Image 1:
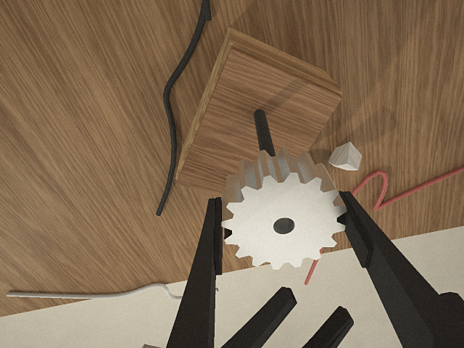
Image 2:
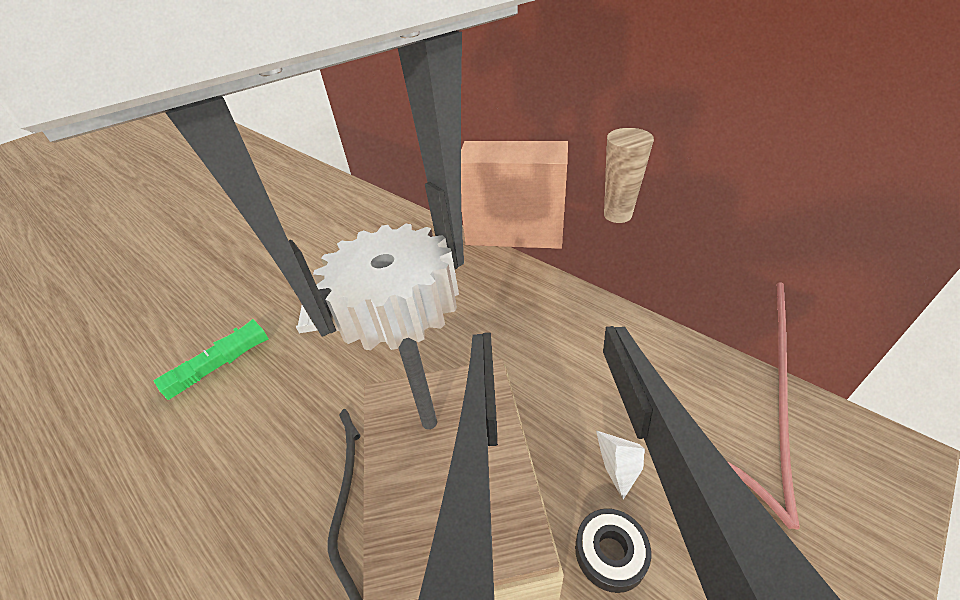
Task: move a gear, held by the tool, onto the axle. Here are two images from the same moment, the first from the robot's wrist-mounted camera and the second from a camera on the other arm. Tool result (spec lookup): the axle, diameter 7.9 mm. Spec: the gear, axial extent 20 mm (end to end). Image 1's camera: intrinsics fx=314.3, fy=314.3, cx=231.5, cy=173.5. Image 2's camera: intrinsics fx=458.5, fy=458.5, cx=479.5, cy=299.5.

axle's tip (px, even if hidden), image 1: x=270, y=166
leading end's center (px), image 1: x=276, y=196
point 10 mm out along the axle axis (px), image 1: x=272, y=177
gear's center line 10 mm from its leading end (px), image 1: x=280, y=210
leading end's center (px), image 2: x=395, y=302
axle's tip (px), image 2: x=407, y=344
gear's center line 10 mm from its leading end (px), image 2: x=389, y=282
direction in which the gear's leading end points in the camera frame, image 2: [0.11, 0.75, 0.65]
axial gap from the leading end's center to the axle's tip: 24.4 mm
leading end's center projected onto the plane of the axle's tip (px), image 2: x=407, y=344
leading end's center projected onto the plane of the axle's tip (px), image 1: x=270, y=166

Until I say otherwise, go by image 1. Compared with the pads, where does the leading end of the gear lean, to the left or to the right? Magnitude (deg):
0°

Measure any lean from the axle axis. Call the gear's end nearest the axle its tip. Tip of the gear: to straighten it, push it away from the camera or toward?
Toward

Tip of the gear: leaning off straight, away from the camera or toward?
Away

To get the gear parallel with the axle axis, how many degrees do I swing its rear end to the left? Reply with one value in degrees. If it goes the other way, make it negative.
+1
